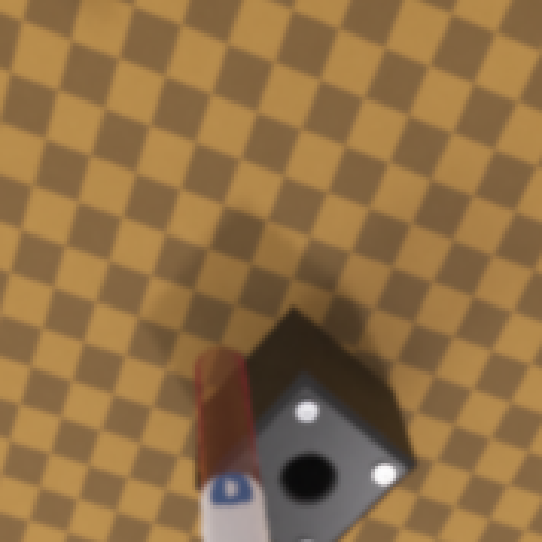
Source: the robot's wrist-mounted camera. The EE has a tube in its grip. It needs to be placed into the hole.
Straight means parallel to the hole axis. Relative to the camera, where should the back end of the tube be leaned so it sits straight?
Toward the camera

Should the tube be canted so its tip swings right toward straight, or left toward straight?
Right

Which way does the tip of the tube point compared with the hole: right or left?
Left

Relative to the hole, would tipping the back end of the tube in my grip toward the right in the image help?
No

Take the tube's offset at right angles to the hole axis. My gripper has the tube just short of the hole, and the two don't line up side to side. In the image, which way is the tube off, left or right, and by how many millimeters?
Left, 15.2 mm

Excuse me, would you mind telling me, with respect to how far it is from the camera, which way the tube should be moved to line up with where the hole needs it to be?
Farther from the camera

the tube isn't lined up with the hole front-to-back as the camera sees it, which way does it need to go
back, away from the camera

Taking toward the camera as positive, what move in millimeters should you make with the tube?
-41.9 mm
